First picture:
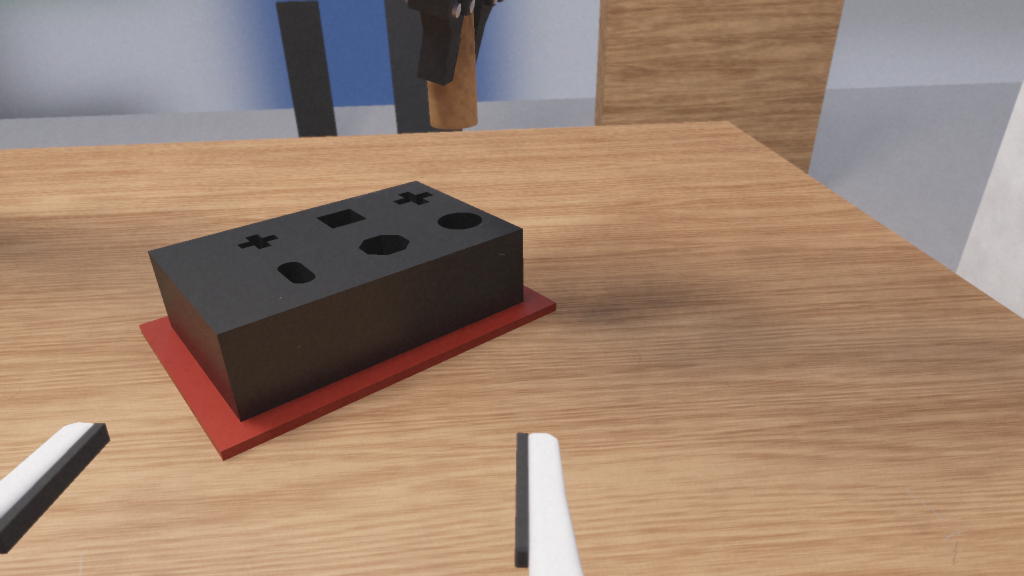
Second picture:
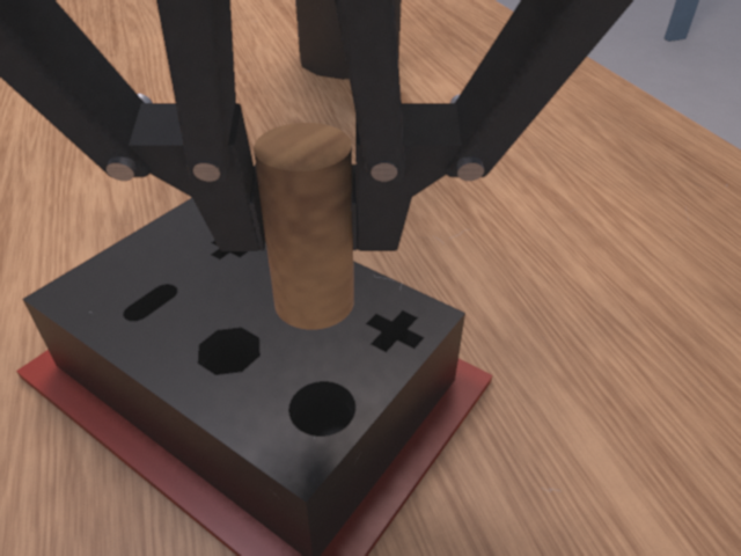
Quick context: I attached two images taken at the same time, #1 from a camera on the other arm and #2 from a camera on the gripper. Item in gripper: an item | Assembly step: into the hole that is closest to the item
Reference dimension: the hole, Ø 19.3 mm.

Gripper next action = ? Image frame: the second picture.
It's lined up and straight, so slide it straight in.
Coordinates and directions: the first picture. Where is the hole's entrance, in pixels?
[459, 220]
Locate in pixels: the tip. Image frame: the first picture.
[454, 123]
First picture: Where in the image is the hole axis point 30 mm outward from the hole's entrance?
[456, 152]
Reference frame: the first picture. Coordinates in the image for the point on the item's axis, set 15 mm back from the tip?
[452, 84]
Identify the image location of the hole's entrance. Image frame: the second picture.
[322, 407]
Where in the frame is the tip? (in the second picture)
[314, 300]
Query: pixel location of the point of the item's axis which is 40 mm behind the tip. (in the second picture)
[303, 153]
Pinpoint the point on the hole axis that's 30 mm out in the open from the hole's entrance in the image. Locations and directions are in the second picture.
[316, 335]
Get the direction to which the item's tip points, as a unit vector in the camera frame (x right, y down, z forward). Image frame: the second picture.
[0.00, 0.76, 0.66]
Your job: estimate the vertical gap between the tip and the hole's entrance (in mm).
41.9 mm
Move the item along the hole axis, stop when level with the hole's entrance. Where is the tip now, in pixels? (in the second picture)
[322, 407]
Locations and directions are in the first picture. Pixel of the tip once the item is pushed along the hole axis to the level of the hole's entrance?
[459, 220]
